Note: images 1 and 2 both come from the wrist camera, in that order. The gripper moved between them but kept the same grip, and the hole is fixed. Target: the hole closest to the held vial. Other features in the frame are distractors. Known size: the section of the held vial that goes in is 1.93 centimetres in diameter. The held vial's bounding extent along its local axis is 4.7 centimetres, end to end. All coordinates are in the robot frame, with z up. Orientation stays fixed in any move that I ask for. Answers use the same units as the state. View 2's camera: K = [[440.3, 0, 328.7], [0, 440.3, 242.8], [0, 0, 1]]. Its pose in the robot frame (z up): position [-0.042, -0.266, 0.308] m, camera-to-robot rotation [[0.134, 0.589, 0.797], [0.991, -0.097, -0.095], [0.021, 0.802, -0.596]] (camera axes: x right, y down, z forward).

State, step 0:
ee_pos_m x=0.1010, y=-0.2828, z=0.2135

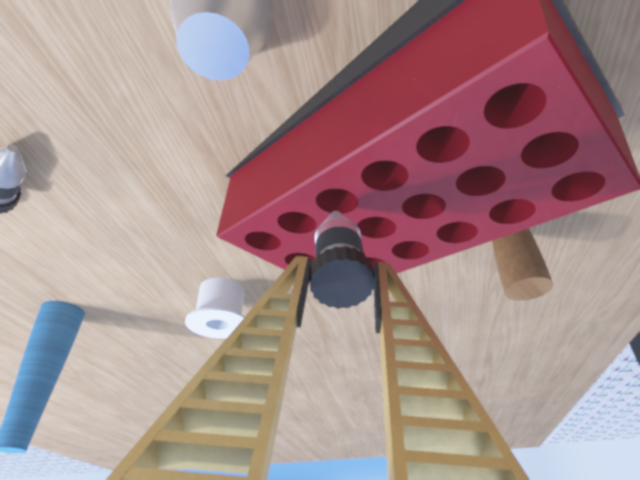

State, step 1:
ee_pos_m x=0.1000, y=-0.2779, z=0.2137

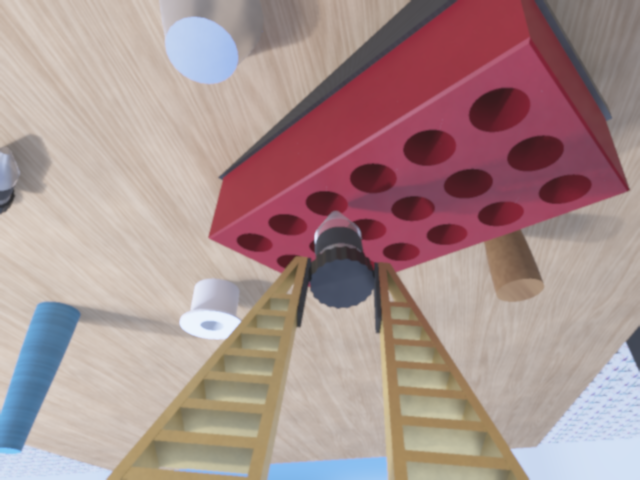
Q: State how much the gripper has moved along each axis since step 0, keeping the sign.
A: x=-0.0010, y=0.0049, z=0.0002
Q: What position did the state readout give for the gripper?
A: x=0.1000, y=-0.2779, z=0.2137
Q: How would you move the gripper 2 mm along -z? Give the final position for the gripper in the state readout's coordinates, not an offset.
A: x=0.1000, y=-0.2779, z=0.2117
